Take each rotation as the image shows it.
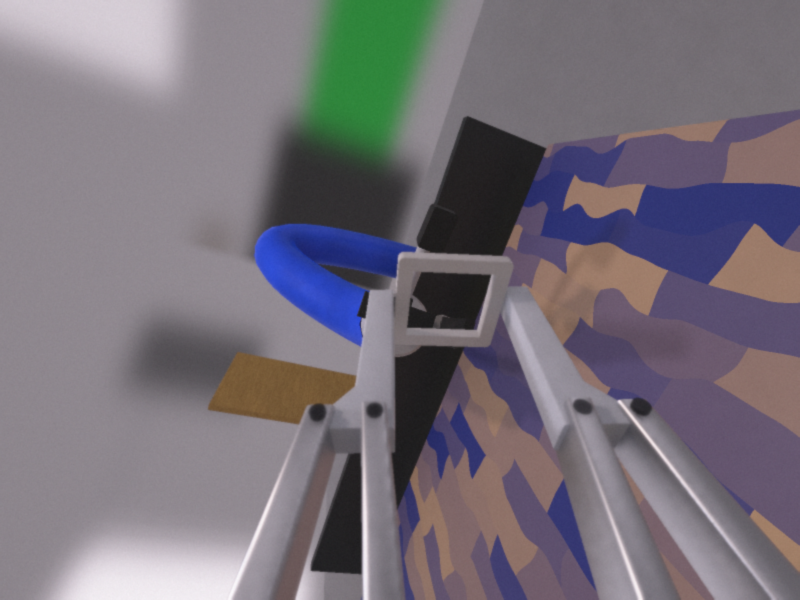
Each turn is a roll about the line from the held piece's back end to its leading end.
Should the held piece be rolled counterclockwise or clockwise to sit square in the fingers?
Counterclockwise
